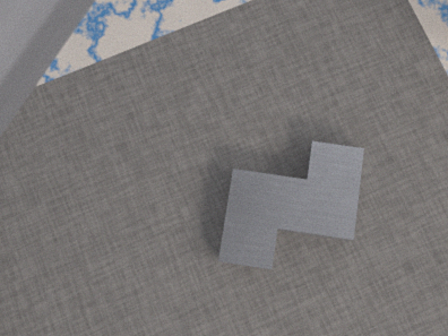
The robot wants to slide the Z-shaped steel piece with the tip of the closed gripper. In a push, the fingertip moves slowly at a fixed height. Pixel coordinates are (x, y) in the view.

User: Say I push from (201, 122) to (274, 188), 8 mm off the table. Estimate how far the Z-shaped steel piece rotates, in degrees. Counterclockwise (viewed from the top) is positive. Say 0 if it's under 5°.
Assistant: 13
